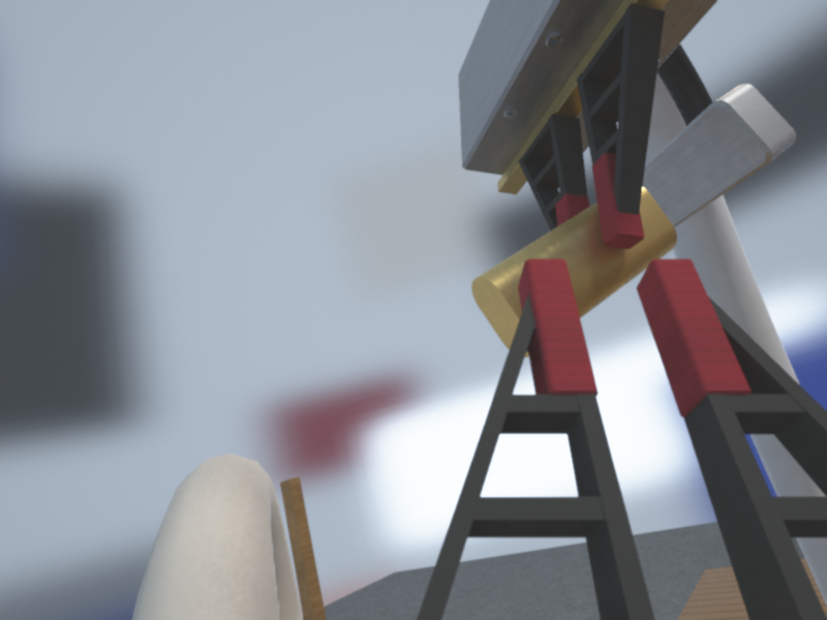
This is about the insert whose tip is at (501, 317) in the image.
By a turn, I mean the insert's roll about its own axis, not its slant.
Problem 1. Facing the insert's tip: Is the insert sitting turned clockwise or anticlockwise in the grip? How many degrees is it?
Clockwise, 4.5°
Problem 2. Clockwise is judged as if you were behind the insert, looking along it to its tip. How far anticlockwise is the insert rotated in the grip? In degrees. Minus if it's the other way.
4.5
